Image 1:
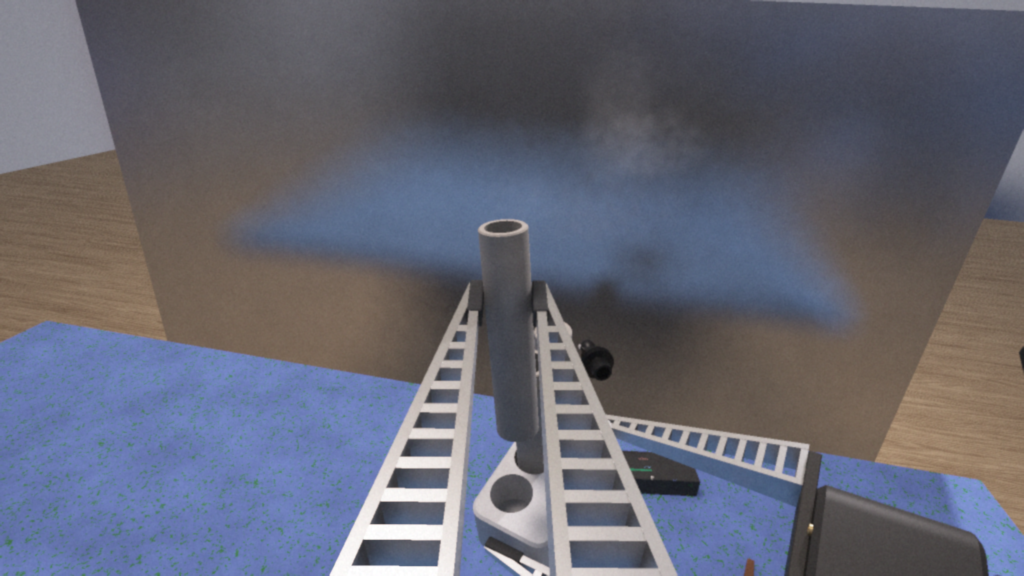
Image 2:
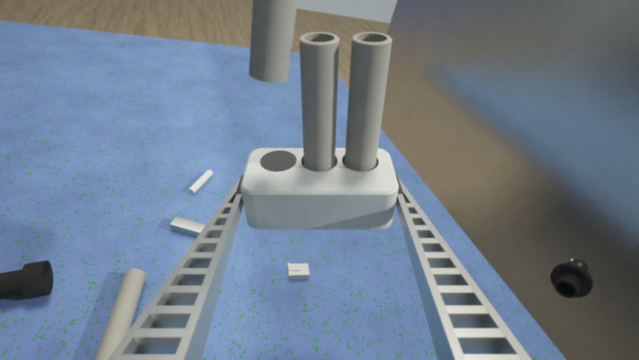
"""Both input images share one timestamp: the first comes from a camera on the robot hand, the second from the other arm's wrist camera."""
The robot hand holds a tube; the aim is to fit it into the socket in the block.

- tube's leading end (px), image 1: (517, 427)
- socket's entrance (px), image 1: (511, 492)
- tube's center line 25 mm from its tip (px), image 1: (514, 379)
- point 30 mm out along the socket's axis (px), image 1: (507, 455)
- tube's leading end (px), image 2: (268, 76)
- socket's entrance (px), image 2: (278, 160)
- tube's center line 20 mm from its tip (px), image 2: (272, 30)
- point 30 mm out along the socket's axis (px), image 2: (273, 113)
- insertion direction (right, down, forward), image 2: [0.00, 0.78, 0.63]
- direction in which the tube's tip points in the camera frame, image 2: [-0.17, 0.83, 0.54]
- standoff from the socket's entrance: 52.8 mm
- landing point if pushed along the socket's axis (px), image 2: (277, 167)
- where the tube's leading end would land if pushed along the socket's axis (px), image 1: (523, 498)
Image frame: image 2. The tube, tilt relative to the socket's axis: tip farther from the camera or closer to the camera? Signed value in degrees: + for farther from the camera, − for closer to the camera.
-4.3
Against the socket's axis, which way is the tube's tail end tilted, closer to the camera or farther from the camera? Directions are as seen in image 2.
farther
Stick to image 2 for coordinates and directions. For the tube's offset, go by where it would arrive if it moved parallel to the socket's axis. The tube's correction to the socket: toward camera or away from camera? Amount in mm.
Away from camera, 6.6 mm.
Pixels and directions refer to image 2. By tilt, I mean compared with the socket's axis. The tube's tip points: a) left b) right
a
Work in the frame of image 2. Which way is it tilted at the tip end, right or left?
left
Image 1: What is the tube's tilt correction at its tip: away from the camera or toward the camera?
The tip needs 11.4° away from the camera.
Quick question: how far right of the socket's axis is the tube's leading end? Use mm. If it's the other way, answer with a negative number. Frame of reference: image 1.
5.6
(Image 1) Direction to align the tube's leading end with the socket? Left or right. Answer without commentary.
left
